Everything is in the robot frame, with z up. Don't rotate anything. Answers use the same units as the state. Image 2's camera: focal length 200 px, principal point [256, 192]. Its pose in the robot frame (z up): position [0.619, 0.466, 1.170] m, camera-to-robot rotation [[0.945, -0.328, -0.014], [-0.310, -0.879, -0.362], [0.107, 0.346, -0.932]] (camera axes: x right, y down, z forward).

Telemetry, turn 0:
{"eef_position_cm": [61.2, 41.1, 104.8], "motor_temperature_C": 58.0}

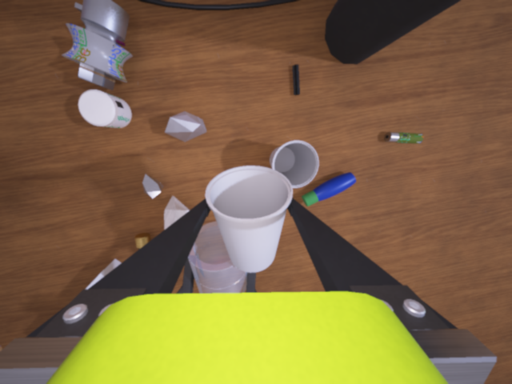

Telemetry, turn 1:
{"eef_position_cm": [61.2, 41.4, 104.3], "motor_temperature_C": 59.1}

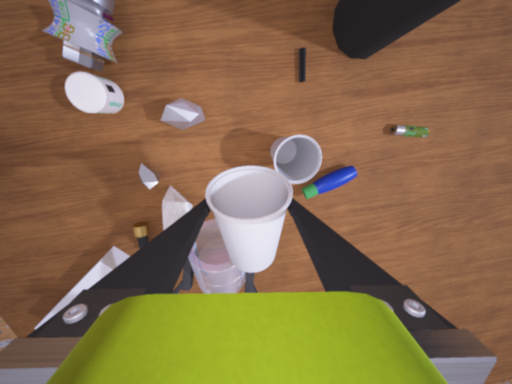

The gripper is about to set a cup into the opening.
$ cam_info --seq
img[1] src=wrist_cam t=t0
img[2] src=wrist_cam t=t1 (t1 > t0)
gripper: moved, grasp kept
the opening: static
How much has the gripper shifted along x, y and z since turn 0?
[0.0, 0.3, -0.5]
